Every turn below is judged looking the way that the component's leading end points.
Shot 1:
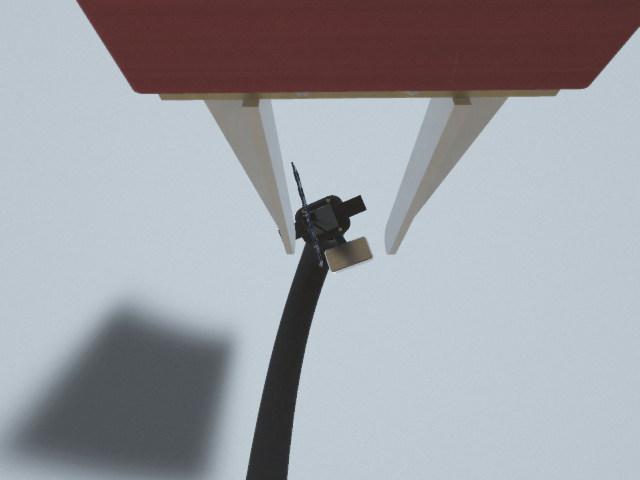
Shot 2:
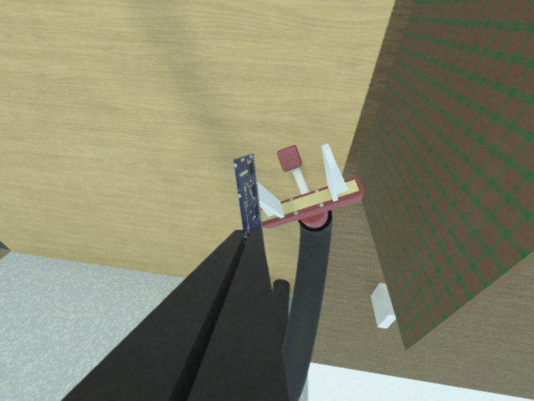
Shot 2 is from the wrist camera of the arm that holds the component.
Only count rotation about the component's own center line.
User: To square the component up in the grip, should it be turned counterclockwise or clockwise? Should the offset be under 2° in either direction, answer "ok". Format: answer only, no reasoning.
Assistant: Clockwise
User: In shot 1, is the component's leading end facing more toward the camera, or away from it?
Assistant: Toward
